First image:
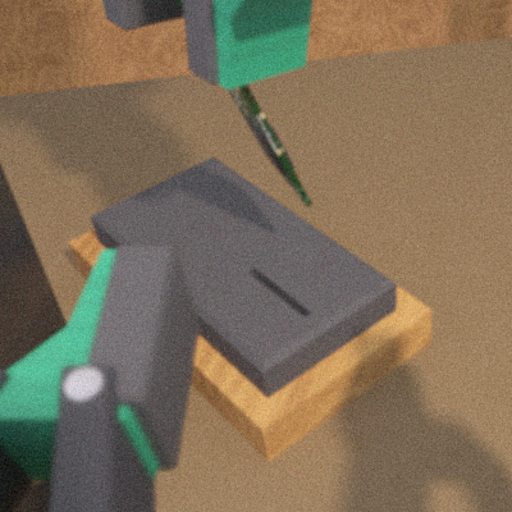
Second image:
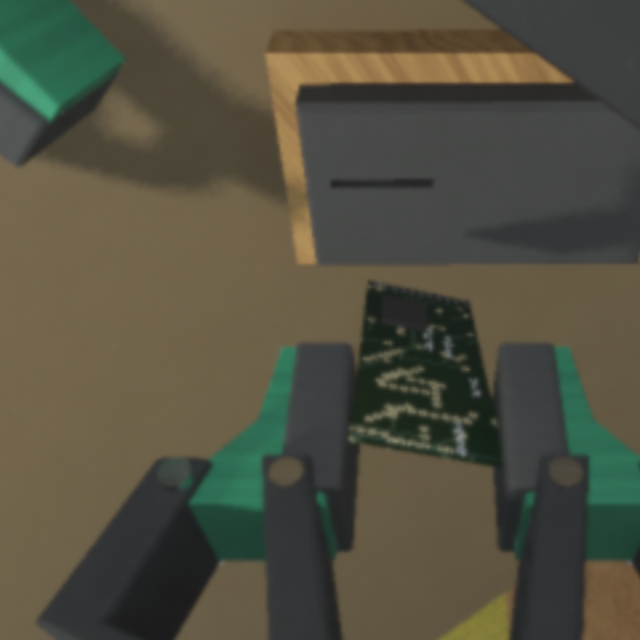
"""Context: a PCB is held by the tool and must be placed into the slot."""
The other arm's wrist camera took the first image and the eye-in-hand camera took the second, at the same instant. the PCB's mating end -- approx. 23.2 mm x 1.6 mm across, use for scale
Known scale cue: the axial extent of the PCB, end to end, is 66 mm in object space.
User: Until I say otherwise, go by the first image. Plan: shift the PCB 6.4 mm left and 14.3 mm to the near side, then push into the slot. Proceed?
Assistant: Not yet. Tilt the PCB's tail end 17 degrees right and 10 degrees to the far side, pivoting on its leading end. Turn it 13 degrees counterclockwise, as seen from its tail end. Then make that move, and slide it straight in.
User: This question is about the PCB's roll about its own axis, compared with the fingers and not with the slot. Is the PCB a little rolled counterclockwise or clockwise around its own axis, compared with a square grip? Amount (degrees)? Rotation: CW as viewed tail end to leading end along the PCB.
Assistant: Clockwise, 13 degrees
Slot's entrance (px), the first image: (278, 291)
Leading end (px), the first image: (289, 180)
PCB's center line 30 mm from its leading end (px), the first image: (240, 93)
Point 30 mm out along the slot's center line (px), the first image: (264, 198)
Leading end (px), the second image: (418, 293)
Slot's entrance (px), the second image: (382, 183)
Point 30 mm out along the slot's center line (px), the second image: (377, 262)
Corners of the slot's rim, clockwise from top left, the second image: (330, 179), (433, 179), (433, 188), (331, 188)
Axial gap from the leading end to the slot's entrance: 24.1 mm
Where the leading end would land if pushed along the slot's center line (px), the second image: (418, 230)
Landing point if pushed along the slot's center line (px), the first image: (298, 253)
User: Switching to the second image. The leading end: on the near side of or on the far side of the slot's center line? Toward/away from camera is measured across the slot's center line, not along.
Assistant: Far side
